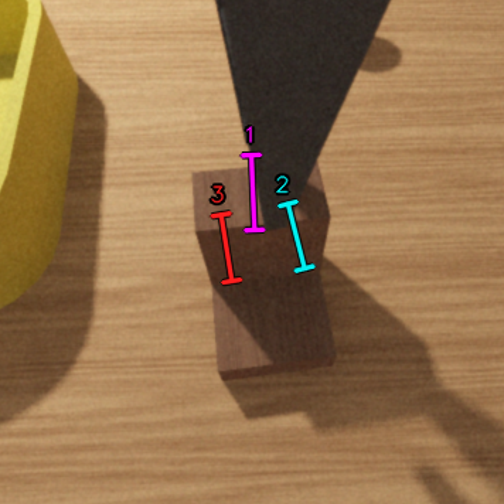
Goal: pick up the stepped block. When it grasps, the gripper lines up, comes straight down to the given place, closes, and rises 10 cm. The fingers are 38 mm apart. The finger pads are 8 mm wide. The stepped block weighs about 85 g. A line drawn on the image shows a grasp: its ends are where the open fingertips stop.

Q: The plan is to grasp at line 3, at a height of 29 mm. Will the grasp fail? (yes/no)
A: no
